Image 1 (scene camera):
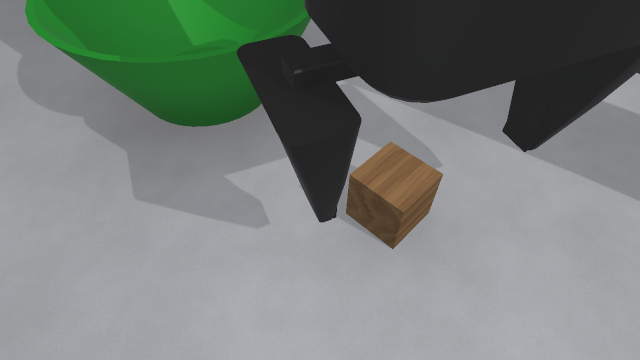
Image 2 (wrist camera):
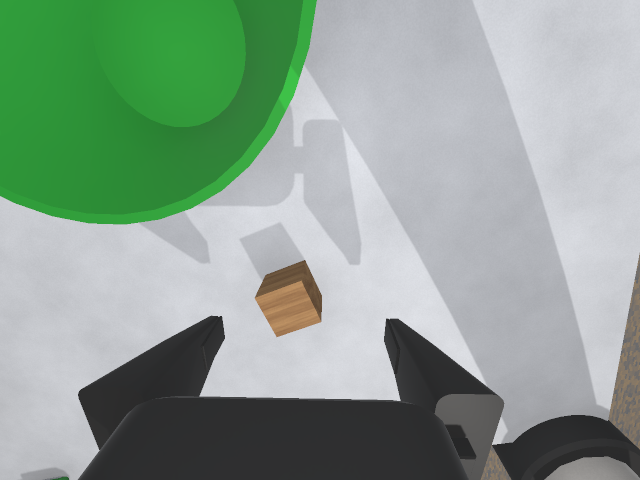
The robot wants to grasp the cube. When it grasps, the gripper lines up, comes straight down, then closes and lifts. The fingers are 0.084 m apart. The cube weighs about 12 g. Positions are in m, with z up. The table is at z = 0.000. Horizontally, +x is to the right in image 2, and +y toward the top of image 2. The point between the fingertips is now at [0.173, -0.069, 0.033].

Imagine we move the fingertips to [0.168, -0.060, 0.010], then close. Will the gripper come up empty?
No.
